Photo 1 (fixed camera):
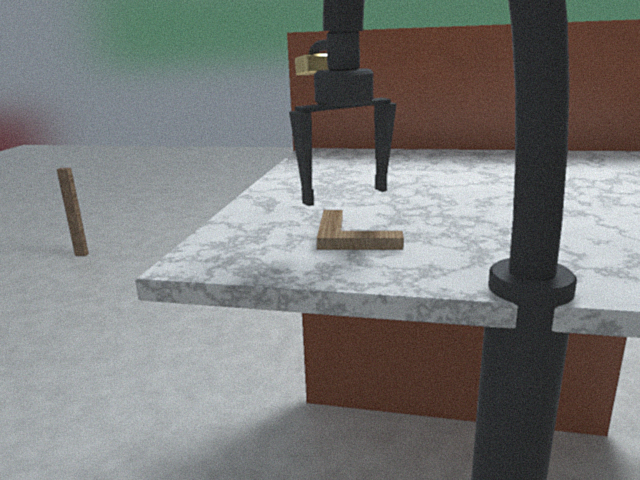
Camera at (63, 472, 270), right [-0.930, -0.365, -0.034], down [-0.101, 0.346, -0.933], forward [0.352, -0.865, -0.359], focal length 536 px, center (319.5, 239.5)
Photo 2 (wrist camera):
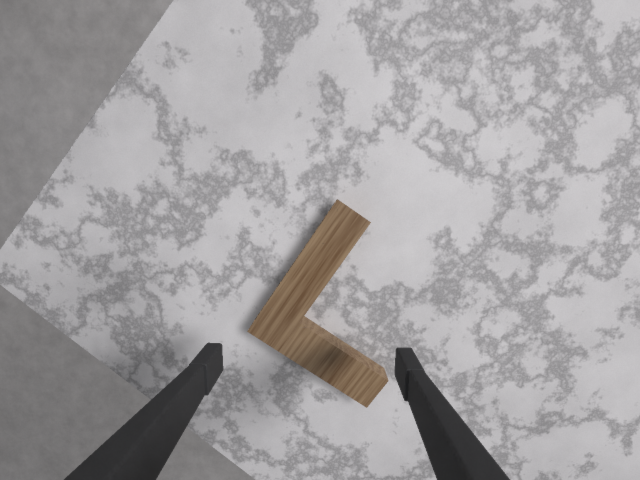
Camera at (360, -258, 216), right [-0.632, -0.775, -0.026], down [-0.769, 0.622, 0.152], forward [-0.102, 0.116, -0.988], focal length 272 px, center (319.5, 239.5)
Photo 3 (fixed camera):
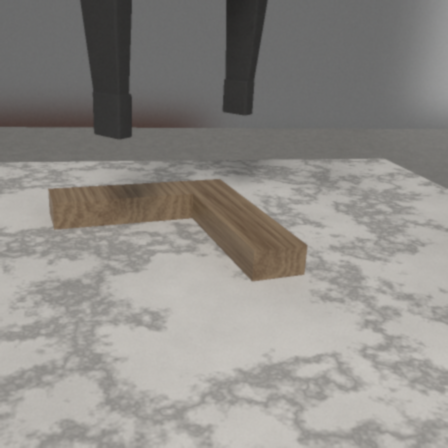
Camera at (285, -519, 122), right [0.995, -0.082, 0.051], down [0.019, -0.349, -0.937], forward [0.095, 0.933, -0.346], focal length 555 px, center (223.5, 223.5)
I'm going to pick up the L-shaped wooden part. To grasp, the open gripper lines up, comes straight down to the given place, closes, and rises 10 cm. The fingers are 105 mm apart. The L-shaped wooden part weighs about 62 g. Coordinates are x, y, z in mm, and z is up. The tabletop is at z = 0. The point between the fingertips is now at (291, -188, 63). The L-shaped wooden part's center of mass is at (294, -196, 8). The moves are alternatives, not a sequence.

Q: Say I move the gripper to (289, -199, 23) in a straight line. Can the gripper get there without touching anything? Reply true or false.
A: true

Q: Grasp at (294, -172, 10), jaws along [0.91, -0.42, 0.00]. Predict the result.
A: It slips out as the fingers close.

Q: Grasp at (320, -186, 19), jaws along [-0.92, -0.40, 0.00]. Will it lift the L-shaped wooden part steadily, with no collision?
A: No.
